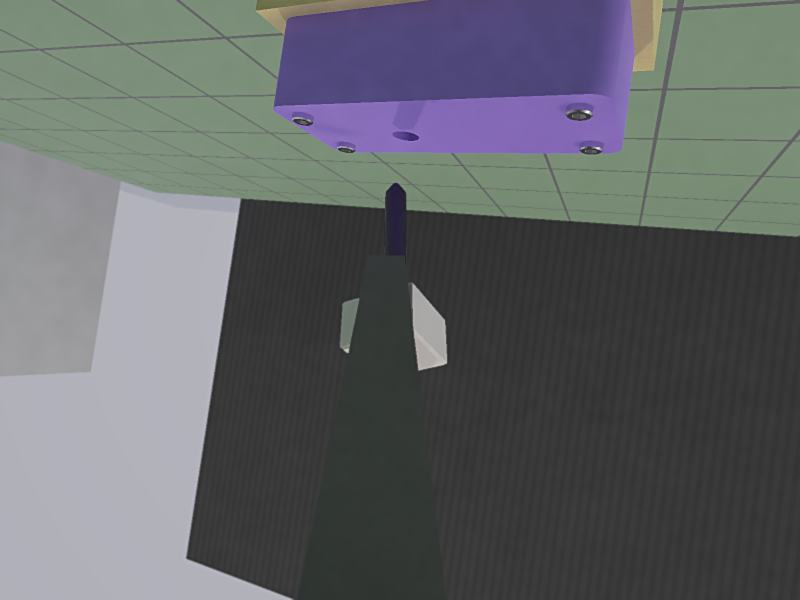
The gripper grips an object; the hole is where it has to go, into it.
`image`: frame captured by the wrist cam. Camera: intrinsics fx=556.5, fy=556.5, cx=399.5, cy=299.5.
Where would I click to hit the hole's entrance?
(405,136)

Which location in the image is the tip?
(395,185)

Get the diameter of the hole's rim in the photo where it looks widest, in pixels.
27

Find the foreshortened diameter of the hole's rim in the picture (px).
9

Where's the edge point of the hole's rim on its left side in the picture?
(392,134)

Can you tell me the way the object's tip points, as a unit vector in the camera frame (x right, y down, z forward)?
[0.00, -0.84, 0.55]

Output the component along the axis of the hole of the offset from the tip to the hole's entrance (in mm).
11

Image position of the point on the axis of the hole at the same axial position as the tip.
(398,185)

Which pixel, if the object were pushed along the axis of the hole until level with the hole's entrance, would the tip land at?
(403,135)

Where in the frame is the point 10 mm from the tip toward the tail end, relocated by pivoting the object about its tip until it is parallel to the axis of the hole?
(389,231)

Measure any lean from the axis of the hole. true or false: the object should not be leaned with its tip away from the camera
true

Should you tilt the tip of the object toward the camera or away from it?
toward

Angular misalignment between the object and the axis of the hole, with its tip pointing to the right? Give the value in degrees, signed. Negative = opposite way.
-6

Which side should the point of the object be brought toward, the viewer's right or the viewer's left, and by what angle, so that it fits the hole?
The viewer's right, 6°
